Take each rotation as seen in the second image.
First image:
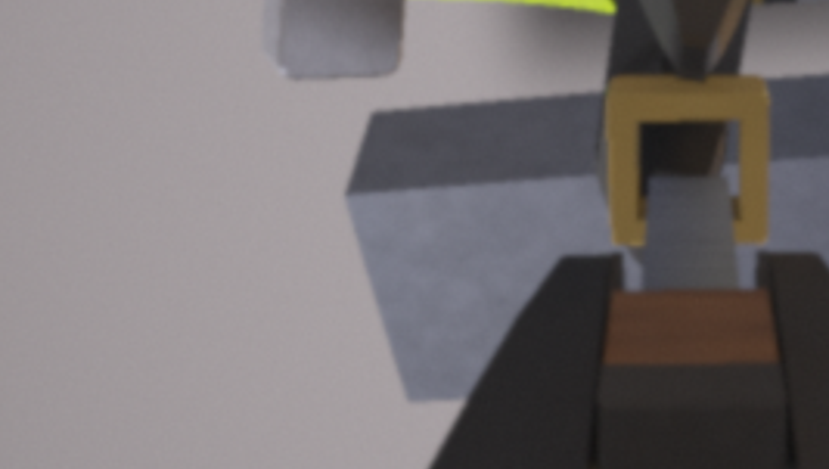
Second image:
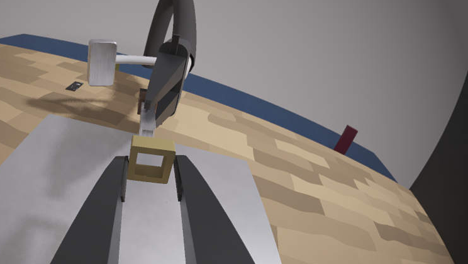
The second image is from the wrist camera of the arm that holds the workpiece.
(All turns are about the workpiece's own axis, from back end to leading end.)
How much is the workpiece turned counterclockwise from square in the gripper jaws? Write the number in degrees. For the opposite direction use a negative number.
-10
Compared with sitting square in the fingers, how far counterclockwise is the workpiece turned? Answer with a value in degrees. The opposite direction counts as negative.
-10
